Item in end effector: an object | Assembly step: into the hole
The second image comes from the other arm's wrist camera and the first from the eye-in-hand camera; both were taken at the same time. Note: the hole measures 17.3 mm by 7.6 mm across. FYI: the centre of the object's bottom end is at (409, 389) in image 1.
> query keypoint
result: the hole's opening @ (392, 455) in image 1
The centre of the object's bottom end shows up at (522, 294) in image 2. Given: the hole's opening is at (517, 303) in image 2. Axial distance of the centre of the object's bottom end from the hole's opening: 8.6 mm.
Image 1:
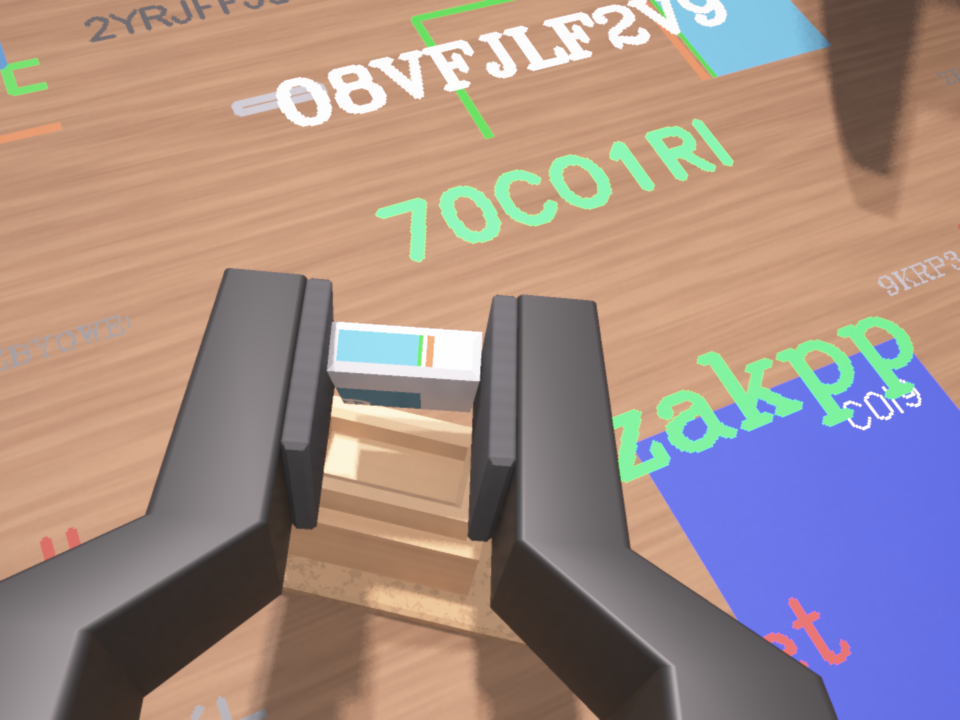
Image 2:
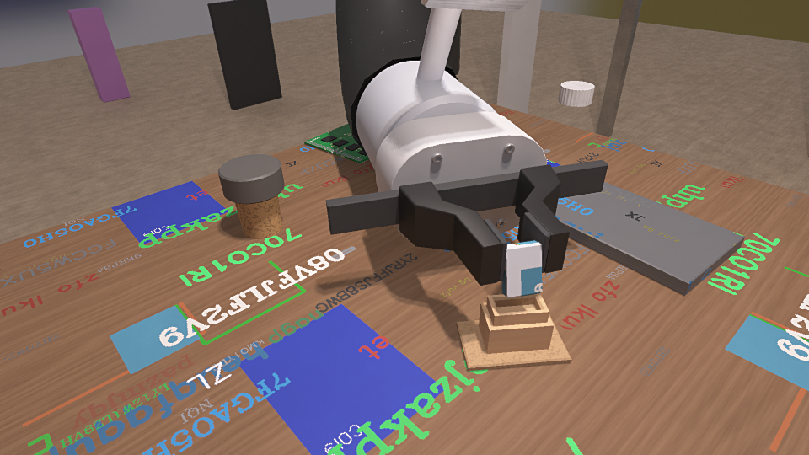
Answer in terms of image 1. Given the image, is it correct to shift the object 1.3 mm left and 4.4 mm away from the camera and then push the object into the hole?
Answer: No. That move goes the wrong way. Tilt the object's tail end 2° right and 20° away from the camera, pivoting on its bottom. Turn it 10° clockwise, as seen from its tail end. Move the object 1.3 mm left and 4.4 mm towards the camera. Then push it straight in.
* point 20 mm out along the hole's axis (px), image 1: (398, 368)
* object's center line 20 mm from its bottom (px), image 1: (405, 350)
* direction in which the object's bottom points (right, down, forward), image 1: [-0.05, 0.21, 0.98]
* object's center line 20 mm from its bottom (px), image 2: (521, 245)
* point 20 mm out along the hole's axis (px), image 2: (523, 264)
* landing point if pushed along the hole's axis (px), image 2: (519, 311)
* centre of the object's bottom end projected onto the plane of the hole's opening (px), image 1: (405, 424)
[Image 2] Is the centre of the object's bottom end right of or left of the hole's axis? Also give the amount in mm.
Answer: right, 1.2 mm
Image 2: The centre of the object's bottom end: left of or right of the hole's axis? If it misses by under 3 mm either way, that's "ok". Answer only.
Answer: ok
